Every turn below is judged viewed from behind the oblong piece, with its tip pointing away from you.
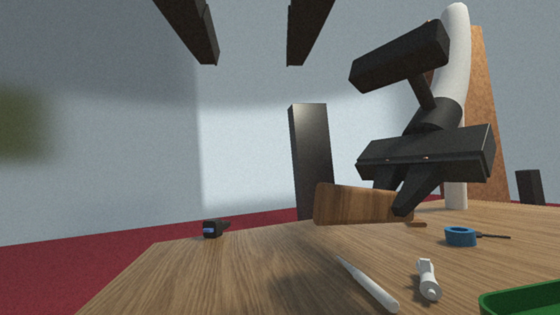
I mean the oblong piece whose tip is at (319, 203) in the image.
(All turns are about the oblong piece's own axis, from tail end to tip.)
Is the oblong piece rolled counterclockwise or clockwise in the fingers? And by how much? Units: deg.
Counterclockwise, 4 degrees
